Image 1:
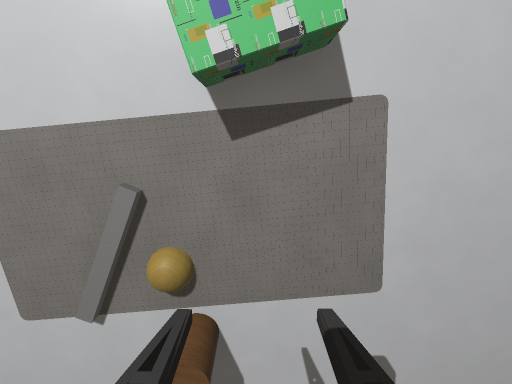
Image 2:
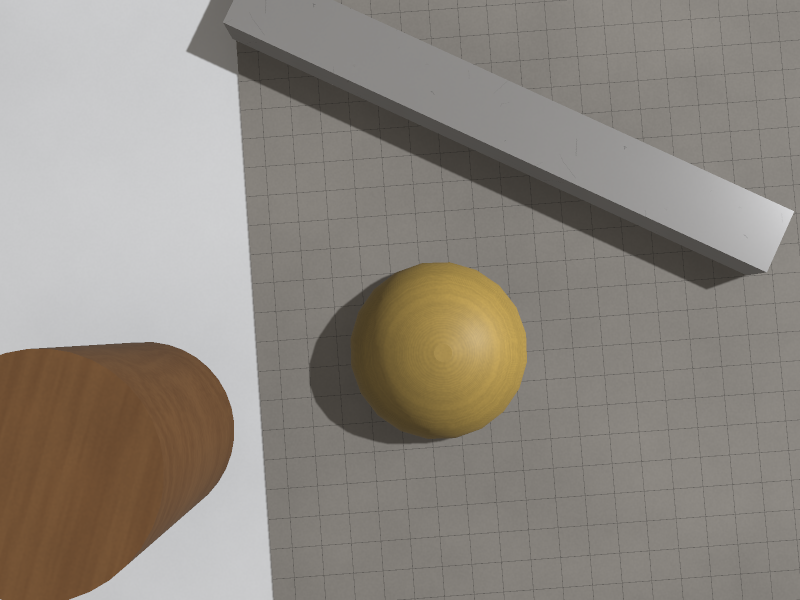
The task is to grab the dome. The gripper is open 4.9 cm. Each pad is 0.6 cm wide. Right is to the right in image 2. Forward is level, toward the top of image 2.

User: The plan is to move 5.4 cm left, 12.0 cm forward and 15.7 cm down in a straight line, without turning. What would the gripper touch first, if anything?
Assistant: Nothing
